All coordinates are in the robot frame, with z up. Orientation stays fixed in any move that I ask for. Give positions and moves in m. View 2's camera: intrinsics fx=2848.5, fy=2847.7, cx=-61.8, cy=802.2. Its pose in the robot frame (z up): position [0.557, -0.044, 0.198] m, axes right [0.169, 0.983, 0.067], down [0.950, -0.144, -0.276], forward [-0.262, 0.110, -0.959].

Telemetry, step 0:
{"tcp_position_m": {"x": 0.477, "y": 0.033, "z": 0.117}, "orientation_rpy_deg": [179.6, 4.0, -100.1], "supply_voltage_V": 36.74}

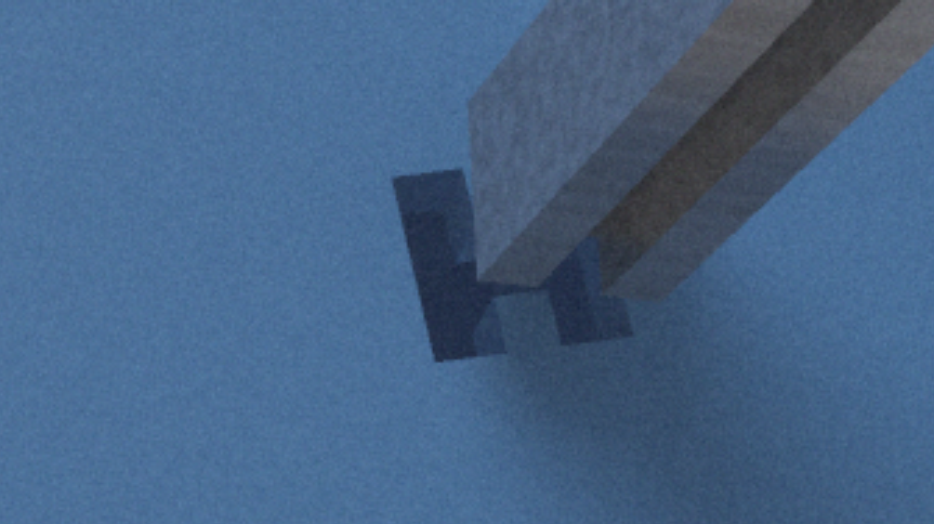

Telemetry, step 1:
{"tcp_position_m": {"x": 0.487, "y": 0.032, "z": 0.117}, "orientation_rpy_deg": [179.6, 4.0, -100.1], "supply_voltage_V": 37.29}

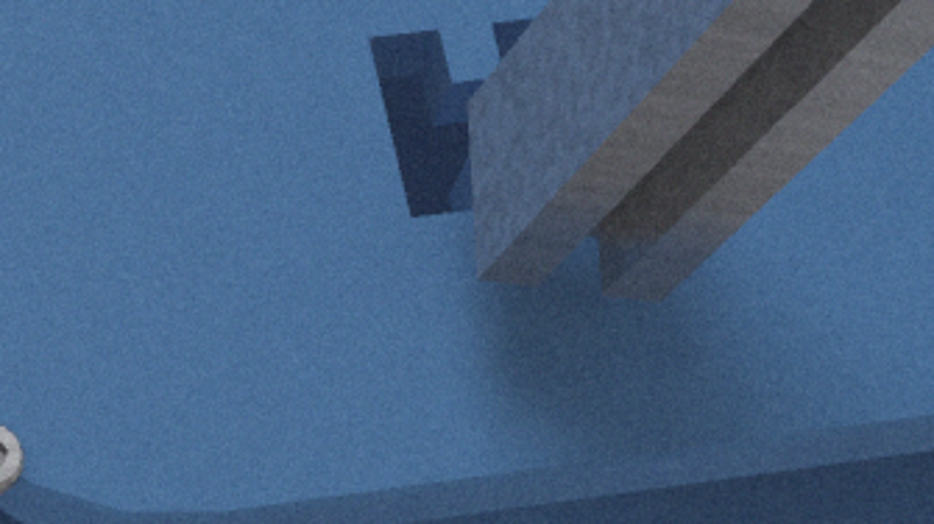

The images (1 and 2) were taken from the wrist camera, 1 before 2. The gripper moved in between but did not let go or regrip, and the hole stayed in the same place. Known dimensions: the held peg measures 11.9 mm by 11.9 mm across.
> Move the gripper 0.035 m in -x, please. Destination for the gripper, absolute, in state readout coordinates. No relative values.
{"x": 0.452, "y": 0.032, "z": 0.117}
